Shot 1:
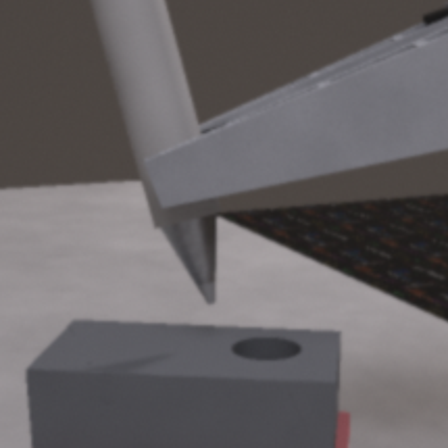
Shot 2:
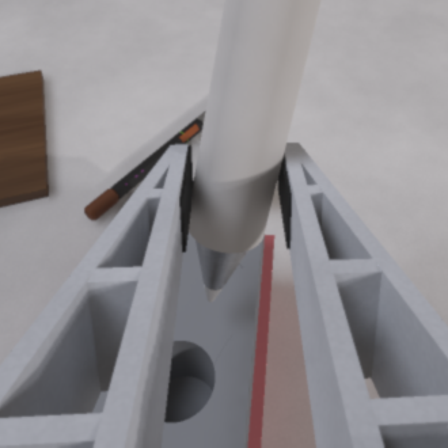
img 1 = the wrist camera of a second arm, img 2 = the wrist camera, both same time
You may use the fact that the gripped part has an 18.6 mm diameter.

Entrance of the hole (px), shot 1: (266, 348)
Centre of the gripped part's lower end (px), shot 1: (211, 303)
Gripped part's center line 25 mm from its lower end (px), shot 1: (187, 214)
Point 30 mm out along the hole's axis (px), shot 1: (267, 240)
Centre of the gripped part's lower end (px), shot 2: (210, 299)
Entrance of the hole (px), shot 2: (176, 379)
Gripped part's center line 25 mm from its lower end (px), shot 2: (226, 220)
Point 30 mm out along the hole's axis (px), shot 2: (165, 318)
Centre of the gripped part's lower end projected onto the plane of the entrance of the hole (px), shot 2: (212, 318)
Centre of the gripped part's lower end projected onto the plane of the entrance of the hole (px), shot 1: (212, 338)

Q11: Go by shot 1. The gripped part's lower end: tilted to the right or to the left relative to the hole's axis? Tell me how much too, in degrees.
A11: Right, 15 deg

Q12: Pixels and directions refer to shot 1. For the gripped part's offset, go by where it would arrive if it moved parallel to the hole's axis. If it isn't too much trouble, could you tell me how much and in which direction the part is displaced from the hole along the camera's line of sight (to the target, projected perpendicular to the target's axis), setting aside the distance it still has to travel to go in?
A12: 9 mm away from the camera

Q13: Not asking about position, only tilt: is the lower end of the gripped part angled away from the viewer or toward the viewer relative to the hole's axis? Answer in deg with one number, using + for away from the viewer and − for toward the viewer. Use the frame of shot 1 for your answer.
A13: -11

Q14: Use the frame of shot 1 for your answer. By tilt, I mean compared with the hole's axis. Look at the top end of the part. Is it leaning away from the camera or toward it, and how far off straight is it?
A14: Away from the camera, 11 degrees

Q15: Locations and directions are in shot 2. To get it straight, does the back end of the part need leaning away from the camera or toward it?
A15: Toward the camera

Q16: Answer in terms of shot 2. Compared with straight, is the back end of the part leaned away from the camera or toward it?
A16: Away from the camera
